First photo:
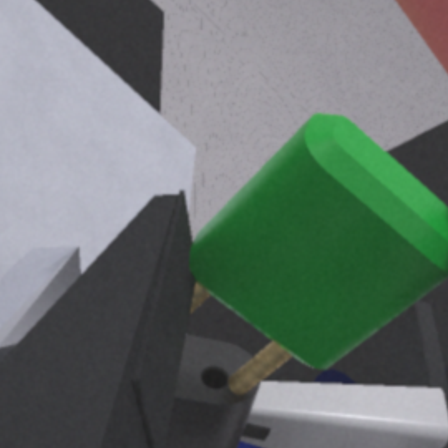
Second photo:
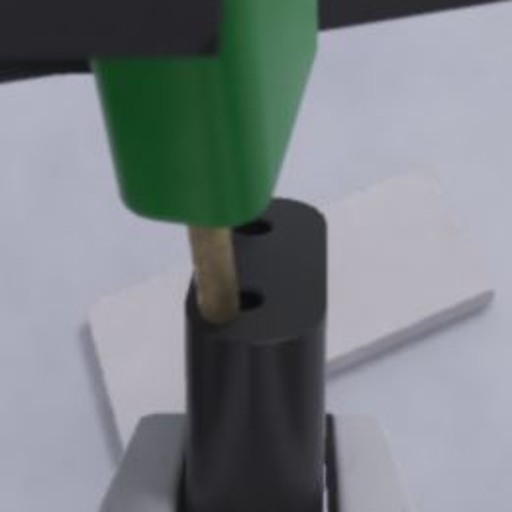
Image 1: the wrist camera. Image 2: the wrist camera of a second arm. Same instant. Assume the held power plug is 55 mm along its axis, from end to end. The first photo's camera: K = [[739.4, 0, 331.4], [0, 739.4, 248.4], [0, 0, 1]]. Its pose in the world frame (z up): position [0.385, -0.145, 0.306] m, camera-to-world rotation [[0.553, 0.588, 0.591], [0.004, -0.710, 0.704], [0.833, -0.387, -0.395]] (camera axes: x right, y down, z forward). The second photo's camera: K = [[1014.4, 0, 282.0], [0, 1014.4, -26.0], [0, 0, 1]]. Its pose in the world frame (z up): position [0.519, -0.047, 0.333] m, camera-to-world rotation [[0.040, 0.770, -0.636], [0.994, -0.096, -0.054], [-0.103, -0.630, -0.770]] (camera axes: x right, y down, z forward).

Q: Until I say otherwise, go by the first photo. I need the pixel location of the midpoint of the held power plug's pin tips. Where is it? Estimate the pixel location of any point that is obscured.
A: (197, 358)
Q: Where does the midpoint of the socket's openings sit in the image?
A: (166, 368)
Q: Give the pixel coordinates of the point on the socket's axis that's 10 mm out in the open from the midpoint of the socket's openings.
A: (174, 333)
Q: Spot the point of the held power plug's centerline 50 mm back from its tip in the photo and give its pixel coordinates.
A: (377, 200)
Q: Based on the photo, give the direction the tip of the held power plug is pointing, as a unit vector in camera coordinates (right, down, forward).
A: [-0.66, 0.57, 0.50]
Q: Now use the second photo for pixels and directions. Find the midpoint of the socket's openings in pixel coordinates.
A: (247, 259)
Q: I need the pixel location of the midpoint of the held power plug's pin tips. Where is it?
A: (241, 243)
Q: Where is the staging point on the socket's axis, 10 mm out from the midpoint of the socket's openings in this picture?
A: (247, 184)
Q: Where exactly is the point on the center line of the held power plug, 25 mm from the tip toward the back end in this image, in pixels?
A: (223, 84)
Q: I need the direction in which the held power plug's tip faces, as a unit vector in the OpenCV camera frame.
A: [0.05, 0.82, 0.57]
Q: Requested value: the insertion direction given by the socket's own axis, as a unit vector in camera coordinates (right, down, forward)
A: [-0.01, 0.98, 0.19]
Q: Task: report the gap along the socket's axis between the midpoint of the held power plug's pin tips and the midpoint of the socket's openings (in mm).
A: 4.7 mm
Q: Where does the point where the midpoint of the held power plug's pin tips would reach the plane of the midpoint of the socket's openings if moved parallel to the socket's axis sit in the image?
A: (241, 279)
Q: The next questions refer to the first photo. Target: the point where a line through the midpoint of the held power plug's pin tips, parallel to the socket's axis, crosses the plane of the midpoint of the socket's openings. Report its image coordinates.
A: (192, 374)
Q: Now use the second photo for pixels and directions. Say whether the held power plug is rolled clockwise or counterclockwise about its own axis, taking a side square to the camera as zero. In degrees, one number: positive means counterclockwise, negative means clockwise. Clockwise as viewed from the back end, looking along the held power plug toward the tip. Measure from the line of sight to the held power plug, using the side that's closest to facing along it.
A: -20
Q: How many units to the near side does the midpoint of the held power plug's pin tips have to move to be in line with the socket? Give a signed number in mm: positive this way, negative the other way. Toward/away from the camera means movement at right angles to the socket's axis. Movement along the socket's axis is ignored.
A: -5.1
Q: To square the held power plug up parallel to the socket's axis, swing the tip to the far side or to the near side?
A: near side
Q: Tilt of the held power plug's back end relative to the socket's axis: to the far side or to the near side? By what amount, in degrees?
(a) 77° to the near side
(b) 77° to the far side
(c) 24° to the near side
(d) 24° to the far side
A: c
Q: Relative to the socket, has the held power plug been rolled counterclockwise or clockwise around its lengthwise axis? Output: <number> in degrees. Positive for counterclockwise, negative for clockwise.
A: -11
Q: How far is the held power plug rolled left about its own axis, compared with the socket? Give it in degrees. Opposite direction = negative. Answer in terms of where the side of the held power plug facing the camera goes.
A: +11
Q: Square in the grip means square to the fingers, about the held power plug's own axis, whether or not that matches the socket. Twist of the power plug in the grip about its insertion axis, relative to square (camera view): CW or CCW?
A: CW
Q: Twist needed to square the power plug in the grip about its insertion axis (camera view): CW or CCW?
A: CCW
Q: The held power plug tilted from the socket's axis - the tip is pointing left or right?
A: right
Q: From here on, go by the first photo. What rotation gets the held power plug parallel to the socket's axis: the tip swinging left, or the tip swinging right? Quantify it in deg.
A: right, 24°
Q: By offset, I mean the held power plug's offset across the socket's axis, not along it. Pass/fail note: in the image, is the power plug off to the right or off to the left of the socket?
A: Off to the right
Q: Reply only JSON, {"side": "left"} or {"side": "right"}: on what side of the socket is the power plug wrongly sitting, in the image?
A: {"side": "right"}
